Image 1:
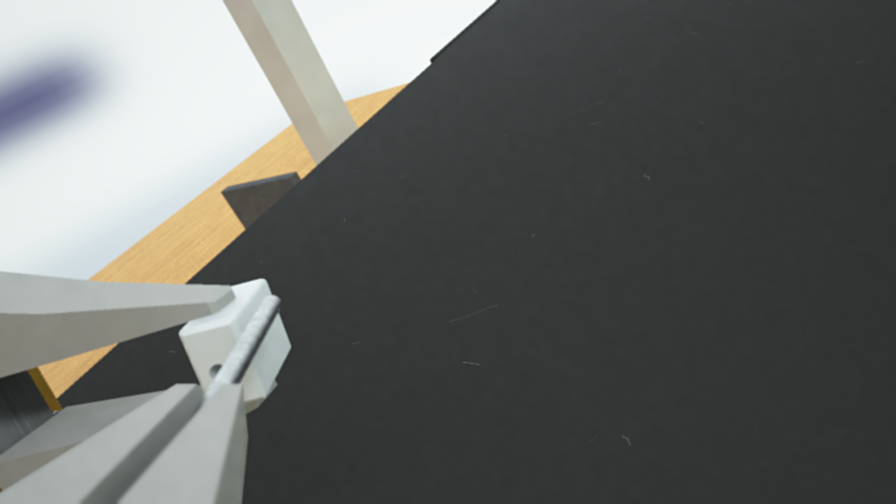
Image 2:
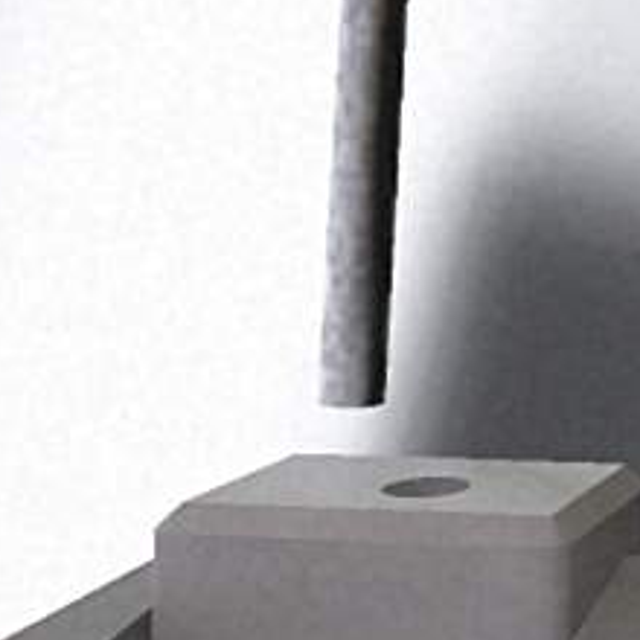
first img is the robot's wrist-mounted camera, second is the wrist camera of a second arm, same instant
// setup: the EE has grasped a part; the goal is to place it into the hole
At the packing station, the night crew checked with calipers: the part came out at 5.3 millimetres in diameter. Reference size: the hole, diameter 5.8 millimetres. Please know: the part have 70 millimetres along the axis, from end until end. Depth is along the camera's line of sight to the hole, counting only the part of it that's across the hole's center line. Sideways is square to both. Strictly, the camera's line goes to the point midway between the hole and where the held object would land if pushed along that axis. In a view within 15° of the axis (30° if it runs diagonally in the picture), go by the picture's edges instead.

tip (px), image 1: (272, 303)
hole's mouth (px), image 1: (219, 373)
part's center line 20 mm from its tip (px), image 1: (252, 338)
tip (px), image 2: (351, 401)
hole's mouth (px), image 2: (427, 487)
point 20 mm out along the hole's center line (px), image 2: (430, 193)
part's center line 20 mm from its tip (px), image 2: (365, 158)
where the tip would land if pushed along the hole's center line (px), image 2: (351, 412)
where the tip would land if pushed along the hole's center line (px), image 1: (273, 302)
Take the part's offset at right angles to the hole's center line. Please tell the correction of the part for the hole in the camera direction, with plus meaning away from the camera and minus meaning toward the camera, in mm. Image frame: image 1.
+28 mm
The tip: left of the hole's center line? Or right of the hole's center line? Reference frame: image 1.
right
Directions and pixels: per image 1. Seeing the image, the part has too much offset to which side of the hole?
The right
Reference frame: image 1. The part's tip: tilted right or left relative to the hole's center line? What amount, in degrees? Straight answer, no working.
left, 2 degrees
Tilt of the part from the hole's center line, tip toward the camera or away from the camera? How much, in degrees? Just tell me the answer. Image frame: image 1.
toward, 2 degrees
